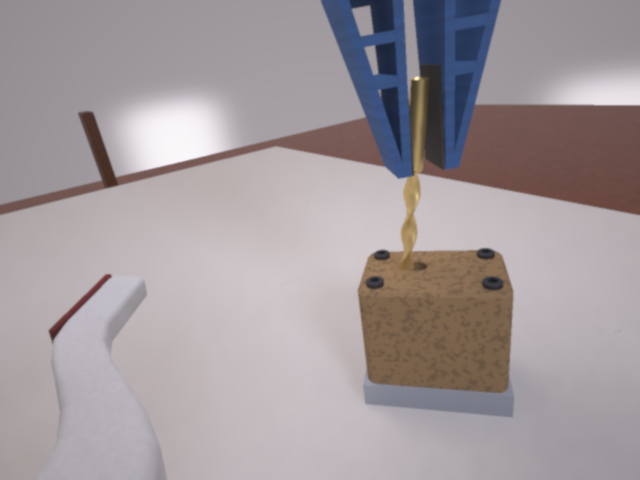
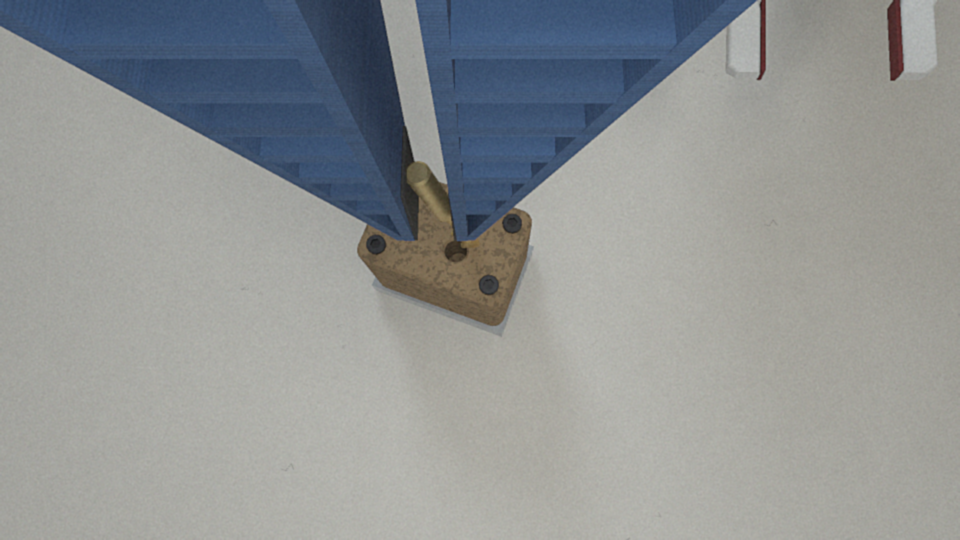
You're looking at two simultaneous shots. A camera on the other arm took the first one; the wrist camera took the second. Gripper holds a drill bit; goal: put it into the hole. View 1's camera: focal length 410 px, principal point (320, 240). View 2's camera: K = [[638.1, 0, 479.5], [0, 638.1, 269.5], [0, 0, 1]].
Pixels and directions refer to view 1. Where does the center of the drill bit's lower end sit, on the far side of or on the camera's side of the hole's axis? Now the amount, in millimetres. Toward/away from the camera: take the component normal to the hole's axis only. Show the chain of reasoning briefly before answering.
View 1: bottom at (406, 268), hole at (417, 265)
View 2: bottom at (470, 244), hole at (455, 250)
Let g be the gap along the axis, d the offset away from view 1's camera, and s the offset to the right in view 1
s ≈ -3.7 mm
In view 1 it looks -1.0 mm out along the axis: 0.88 g + 0.47 d + 0.01 s = -1.0
In view 2 it looks 0.9 mm out along the axis: 0.28 g - 0.83 d + 0.48 s = 0.9
Solving: g = 0.5 mm, d = -3.0 mm
So: camera's side, 3.0 mm

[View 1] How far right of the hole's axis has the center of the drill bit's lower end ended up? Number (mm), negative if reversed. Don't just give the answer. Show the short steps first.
Bottom at (406, 268), hole at (417, 265)
Gap along the axis ≈ 0.5 mm
Pushed straight in, it lands at (406, 269)
Its miss has a component of 11.2 px left
Scale that way ≈ 3.03 px/mm
Offset = 11.2 / 3.03 = 3.7 mm
So: -3.7

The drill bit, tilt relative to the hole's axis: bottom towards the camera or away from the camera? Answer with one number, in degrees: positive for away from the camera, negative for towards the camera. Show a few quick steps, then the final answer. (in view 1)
If it were straight, the drill bit would be seen about 62° from end-on
It's seen about 66° from end-on
Its upper end leans 66 - 62 = 4° away from the camera, so its bottom points towards the camera
So: -4

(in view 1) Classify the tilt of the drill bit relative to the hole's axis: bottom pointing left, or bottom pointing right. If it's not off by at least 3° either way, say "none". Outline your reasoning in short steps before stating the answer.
Bottom at (406, 268)
50 mm back along its center line: (417, 112)
If it were straight, that would be at (396, 114)
The difference has a component of 21.6 px right
At about 3.55 px/mm, that's 21.6 / 3.55 = 6.1 mm
Its upper end leans asin(6.1 / 50) = 7° that way, so its bottom points left
So: left

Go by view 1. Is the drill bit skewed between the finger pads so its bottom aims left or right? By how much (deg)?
left, 10°

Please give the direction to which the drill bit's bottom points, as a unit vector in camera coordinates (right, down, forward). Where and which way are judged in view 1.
[0.00, 0.94, 0.35]

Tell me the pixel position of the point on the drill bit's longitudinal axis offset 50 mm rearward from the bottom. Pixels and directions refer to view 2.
(428, 188)

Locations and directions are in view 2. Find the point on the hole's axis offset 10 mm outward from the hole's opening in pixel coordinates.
(453, 240)

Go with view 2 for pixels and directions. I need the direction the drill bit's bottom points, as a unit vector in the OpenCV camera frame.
[0.17, 0.20, 0.97]

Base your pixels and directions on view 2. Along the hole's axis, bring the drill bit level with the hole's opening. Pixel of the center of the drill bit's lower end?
(470, 244)

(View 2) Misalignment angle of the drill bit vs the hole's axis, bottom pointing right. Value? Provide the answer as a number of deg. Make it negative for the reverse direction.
8

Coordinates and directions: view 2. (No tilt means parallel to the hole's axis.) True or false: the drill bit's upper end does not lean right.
true
